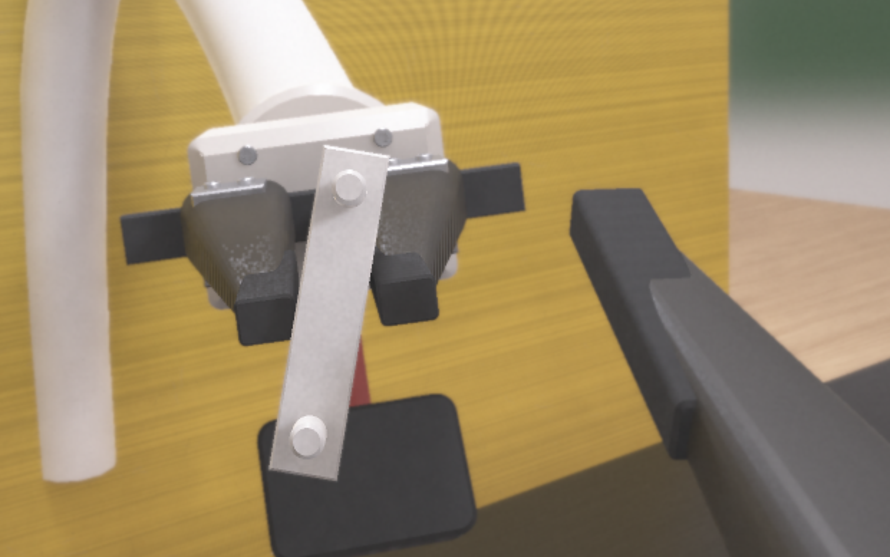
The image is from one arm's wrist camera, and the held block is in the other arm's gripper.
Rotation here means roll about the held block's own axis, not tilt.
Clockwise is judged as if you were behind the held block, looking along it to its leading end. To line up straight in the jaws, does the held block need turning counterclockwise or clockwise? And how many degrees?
Clockwise, 17°
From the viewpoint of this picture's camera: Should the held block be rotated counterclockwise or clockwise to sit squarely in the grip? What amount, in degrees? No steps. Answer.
Counterclockwise, 17°
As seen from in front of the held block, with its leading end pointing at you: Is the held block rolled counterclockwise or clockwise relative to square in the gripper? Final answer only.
Clockwise
